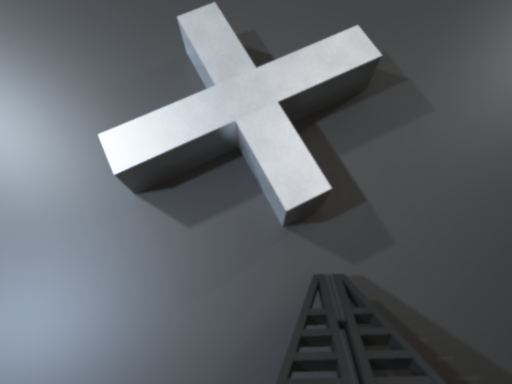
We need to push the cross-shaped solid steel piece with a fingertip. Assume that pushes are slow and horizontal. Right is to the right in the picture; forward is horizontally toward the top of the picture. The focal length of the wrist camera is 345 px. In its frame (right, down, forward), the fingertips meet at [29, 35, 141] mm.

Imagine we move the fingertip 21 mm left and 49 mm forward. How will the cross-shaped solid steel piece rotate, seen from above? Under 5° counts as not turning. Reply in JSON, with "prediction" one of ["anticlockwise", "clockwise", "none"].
{"prediction": "none"}

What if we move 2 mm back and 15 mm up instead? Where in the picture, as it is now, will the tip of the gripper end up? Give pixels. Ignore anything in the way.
[336, 280]

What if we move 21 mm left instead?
[277, 279]

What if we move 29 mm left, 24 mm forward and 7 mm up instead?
[256, 218]
